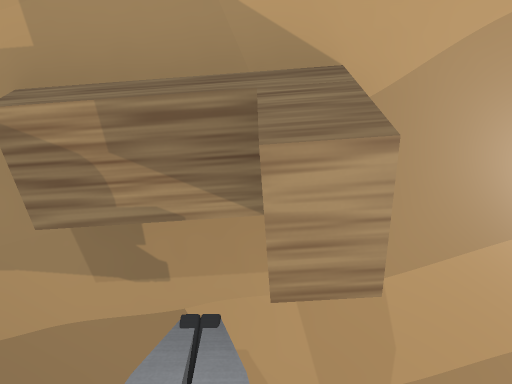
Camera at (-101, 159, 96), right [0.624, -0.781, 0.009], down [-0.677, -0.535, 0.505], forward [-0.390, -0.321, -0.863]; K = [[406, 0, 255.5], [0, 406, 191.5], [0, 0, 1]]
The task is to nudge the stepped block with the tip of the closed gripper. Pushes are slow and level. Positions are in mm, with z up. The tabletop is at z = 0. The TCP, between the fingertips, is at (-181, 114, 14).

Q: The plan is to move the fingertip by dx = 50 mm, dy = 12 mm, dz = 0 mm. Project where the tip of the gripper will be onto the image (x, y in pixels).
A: (281, 178)

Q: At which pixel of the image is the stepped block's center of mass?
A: (225, 161)

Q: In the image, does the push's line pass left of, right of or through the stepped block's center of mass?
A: Right of it

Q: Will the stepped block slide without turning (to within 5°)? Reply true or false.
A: false
